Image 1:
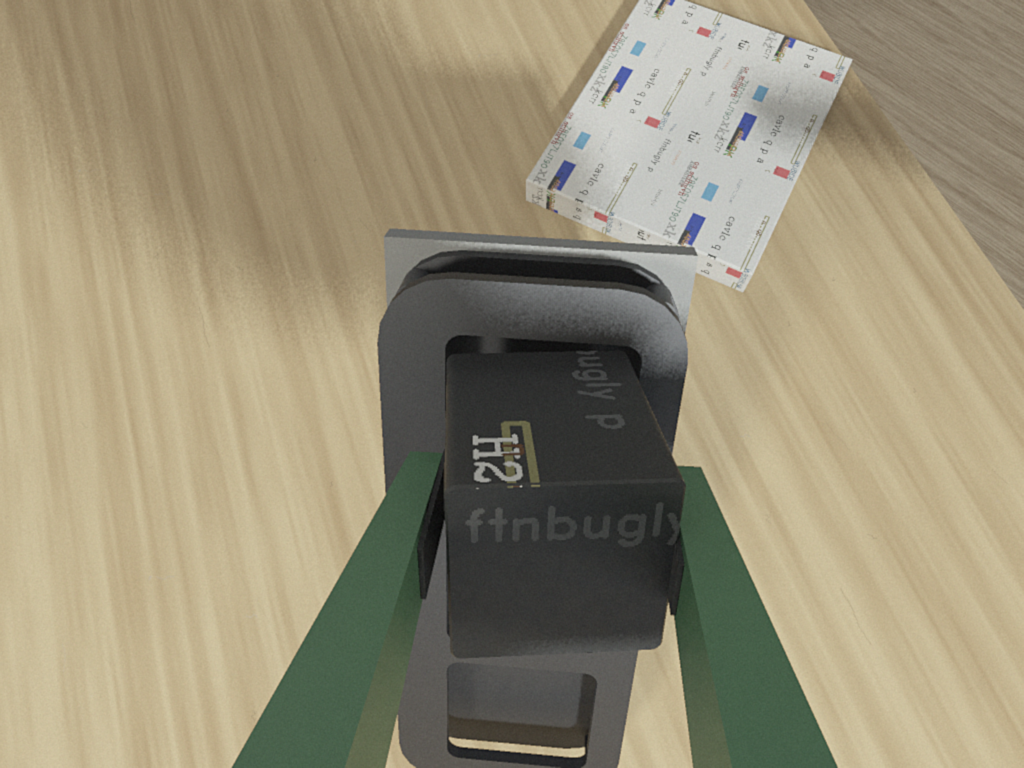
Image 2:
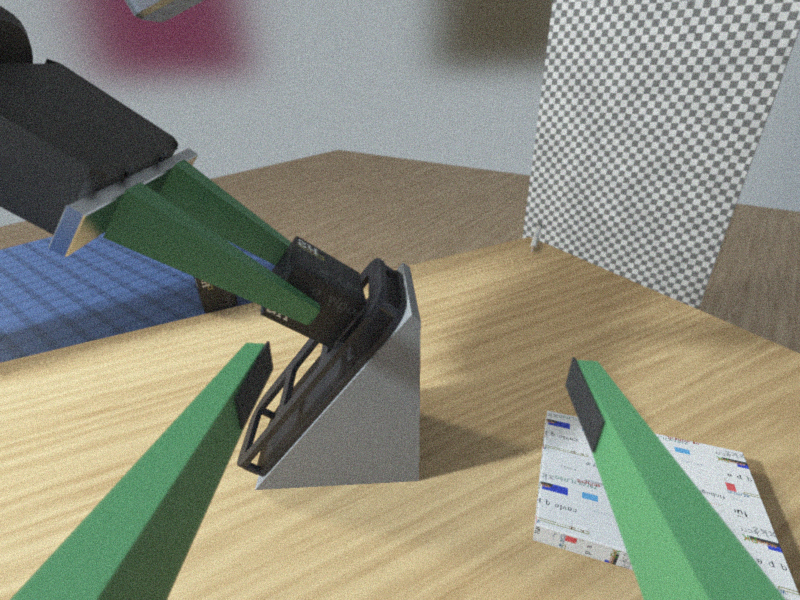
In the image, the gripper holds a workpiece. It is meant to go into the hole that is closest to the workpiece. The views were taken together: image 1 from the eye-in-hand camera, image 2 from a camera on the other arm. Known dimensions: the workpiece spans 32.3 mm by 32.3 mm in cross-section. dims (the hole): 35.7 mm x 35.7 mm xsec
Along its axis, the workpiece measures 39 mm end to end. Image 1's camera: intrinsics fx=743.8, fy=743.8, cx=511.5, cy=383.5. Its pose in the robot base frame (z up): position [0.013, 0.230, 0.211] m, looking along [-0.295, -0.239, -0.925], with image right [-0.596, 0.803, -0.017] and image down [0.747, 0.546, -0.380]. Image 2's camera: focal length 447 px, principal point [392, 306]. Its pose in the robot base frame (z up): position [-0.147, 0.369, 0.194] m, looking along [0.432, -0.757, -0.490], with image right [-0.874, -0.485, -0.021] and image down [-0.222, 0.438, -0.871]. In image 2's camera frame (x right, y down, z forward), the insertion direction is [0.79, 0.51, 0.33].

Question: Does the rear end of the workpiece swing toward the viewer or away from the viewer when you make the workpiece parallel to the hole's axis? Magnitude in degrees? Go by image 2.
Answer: 7.5° away

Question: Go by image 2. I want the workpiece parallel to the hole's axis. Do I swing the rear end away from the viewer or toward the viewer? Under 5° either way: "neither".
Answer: Away

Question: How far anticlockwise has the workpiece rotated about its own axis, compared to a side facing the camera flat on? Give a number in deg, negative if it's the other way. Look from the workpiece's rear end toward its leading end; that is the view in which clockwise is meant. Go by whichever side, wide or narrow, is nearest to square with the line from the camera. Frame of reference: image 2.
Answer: -25.8

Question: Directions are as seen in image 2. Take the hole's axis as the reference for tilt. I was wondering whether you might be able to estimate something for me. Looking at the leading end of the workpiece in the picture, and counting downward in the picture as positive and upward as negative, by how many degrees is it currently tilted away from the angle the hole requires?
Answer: -3.3°

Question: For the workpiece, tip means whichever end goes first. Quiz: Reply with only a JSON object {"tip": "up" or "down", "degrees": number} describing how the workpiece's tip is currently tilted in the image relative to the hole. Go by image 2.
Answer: {"tip": "up", "degrees": 3.3}

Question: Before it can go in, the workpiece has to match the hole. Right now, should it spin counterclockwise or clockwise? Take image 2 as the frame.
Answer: clockwise

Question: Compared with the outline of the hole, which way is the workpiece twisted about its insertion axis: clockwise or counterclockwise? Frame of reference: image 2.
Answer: It's twisted counterclockwise.

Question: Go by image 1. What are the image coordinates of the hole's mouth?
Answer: [538, 424]

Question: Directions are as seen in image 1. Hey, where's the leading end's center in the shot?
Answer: [535, 428]

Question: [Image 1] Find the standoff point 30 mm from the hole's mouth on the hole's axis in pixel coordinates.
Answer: [529, 526]

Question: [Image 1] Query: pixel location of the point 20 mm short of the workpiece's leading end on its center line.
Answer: [547, 493]

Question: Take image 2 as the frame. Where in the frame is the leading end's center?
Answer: [345, 309]

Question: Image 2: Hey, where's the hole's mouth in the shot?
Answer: [348, 313]

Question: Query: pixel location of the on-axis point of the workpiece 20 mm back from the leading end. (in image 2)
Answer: [312, 291]

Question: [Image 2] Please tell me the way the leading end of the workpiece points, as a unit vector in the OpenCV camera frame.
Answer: [0.77, 0.44, 0.46]

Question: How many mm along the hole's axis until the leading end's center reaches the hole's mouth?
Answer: 2.4 mm

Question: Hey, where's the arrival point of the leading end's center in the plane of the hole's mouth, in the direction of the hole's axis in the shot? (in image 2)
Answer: [349, 311]

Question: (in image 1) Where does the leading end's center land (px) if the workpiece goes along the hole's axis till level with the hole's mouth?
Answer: [536, 421]

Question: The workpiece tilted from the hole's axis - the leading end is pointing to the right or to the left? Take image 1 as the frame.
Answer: Left

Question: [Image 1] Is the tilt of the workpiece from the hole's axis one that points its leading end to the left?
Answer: Yes
